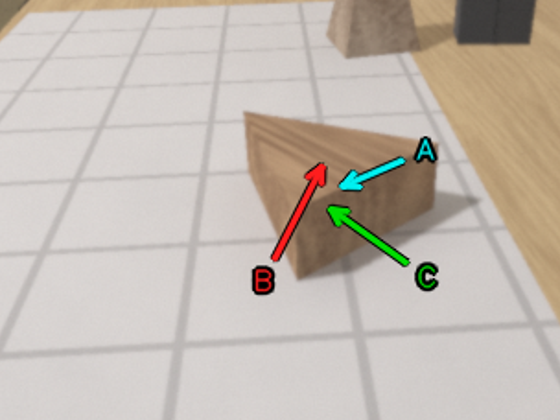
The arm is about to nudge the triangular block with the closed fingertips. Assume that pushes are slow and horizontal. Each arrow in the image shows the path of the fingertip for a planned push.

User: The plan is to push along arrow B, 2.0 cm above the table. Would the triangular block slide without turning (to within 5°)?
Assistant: Yes

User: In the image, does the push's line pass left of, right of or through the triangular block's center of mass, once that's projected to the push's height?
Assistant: Through it

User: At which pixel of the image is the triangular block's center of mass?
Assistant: [324, 183]

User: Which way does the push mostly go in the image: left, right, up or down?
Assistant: up
